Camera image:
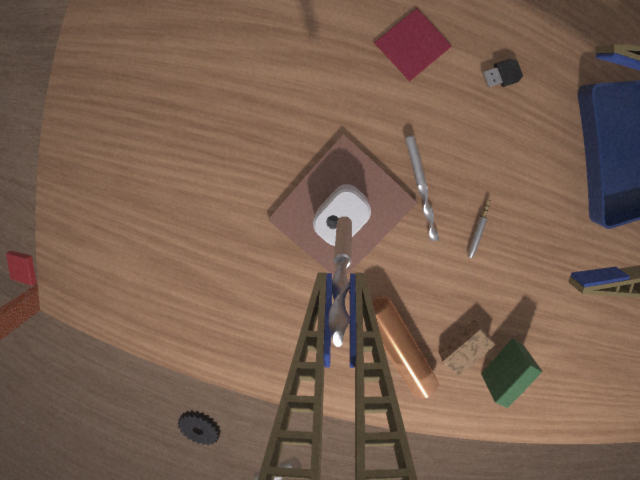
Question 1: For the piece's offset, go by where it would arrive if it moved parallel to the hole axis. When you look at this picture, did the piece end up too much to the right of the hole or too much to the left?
right
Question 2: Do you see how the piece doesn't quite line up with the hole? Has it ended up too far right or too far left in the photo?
It's ended up too far right.
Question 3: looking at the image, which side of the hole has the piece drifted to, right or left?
right
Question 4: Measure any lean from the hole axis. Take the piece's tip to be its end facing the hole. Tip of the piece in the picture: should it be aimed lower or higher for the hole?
lower
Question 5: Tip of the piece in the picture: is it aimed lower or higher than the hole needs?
higher
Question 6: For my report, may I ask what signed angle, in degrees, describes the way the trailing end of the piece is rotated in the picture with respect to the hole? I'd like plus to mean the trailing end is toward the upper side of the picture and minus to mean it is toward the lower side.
-13°
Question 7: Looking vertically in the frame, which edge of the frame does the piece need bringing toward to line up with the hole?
The bottom edge
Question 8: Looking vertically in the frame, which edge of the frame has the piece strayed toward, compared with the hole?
The top edge
